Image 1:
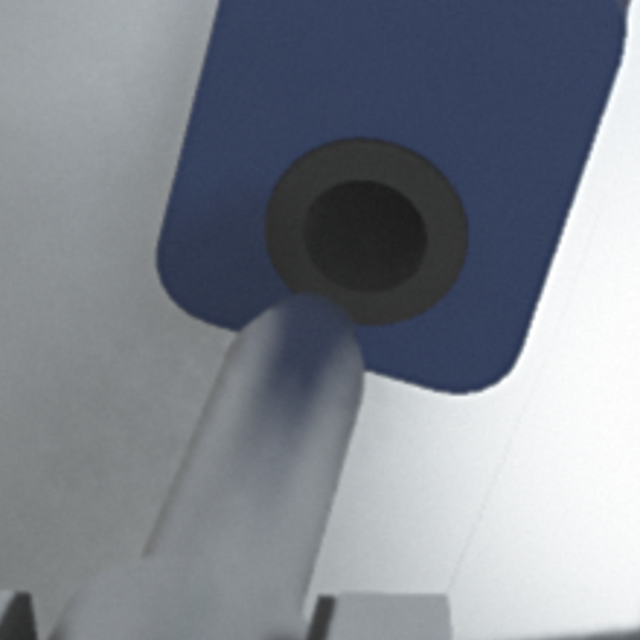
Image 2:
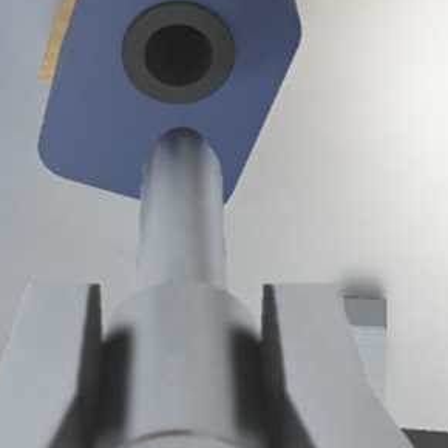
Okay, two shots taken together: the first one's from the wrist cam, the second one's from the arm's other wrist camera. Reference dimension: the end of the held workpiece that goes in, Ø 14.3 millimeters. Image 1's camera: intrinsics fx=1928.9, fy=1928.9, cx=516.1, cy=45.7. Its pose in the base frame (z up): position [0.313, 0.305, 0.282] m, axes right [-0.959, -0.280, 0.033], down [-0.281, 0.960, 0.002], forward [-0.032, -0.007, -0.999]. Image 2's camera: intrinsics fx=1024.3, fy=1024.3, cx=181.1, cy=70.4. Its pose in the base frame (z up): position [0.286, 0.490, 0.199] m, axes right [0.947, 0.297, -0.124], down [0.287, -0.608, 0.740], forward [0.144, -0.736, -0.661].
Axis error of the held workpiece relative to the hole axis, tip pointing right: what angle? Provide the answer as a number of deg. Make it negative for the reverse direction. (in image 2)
0
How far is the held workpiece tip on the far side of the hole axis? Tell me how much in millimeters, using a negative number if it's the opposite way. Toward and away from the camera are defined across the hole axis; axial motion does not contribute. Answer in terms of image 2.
4.2
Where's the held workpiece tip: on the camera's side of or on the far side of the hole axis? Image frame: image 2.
far side
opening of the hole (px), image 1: [364, 237]
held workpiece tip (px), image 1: [309, 333]
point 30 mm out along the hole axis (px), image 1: [321, 366]
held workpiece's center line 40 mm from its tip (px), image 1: [225, 571]
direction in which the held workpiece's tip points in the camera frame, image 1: [0.08, -0.36, 0.93]
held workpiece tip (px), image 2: [181, 148]
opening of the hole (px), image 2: [178, 55]
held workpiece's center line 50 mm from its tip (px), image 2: [181, 327]
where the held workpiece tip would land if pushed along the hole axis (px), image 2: [181, 73]
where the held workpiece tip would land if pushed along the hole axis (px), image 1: [355, 204]
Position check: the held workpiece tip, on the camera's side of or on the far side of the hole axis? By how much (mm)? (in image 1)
camera's side, 3.7 mm
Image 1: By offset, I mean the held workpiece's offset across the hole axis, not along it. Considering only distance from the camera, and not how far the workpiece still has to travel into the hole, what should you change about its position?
Move it farther from the camera
